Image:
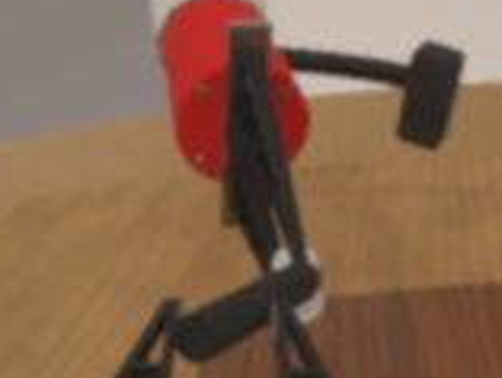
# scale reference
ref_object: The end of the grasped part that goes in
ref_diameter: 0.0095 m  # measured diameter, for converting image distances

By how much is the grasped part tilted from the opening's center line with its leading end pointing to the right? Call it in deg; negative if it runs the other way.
27
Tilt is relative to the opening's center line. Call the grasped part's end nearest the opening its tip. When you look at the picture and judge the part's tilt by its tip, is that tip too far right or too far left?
The tip is too far right.
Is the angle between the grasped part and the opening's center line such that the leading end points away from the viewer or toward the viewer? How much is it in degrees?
19° away
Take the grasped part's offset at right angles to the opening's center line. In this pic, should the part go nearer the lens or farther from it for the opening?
Farther
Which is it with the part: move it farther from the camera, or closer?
Move it farther from the camera, 13.7 mm.
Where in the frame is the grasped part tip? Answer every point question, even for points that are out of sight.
(307, 277)
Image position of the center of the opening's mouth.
(299, 302)
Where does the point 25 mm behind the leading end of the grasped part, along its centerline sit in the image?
(264, 300)
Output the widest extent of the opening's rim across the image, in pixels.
34
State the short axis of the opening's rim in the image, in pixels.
29
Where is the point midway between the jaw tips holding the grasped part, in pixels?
(227, 307)
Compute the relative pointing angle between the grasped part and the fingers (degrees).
33
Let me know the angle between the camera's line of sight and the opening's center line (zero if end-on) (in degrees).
32
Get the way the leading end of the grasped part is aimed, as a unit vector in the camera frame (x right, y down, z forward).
[0.54, -0.32, 0.78]
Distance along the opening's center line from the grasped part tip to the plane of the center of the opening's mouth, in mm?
9.5 mm
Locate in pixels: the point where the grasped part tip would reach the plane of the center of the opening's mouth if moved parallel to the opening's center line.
(304, 261)
